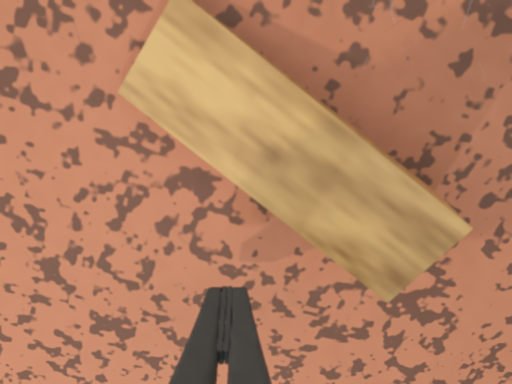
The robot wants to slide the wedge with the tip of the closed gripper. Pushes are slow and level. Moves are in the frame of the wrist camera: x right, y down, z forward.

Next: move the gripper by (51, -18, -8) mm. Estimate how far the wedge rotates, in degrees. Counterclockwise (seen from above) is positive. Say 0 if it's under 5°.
16

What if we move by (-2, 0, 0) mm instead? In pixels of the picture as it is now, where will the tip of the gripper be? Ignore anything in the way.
(221, 292)

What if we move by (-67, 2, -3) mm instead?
(34, 301)

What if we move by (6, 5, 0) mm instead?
(243, 307)
